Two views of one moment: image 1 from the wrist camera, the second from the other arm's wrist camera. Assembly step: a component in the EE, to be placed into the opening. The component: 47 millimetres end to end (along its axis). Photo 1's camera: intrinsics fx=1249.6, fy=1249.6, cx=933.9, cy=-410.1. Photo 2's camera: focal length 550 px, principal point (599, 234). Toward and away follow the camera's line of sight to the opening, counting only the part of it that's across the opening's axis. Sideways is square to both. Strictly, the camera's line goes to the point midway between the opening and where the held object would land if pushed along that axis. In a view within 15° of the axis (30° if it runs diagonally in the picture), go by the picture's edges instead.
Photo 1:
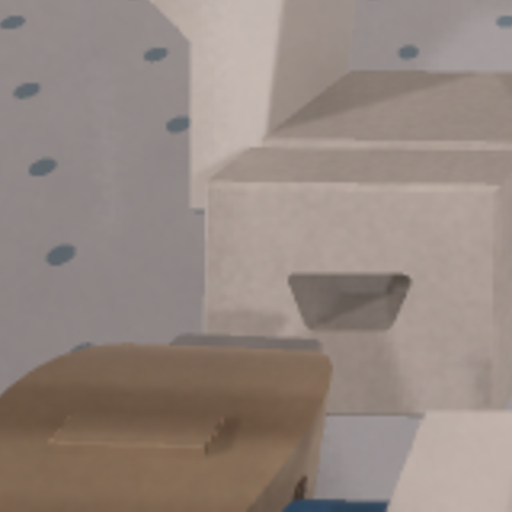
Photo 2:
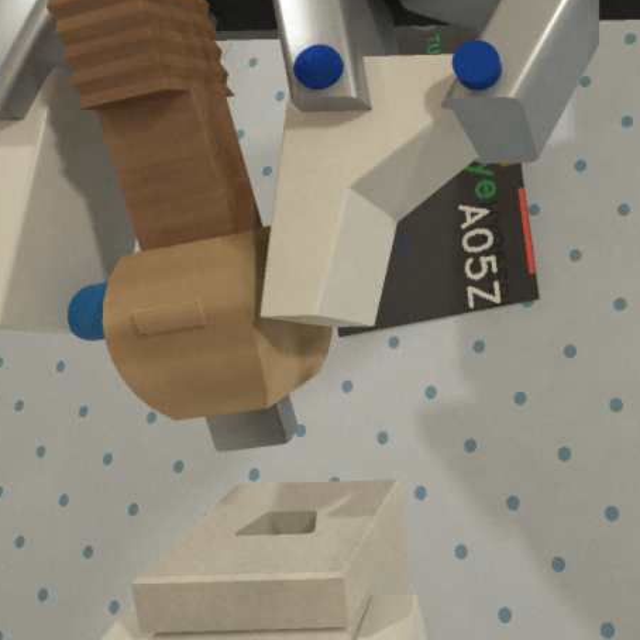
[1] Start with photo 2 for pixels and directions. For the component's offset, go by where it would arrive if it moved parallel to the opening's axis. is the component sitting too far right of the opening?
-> no

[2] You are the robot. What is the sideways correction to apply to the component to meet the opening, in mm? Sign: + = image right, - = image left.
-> +0.8 mm

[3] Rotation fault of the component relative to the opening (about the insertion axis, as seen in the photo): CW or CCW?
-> CW

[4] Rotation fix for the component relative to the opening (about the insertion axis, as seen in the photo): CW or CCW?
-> CCW

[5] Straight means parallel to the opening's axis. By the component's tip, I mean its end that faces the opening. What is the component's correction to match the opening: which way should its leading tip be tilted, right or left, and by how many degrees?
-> Left, 8 degrees

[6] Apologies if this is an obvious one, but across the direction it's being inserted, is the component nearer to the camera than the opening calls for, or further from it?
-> nearer

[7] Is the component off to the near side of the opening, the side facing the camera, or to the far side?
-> near

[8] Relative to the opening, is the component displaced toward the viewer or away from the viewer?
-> Toward the viewer
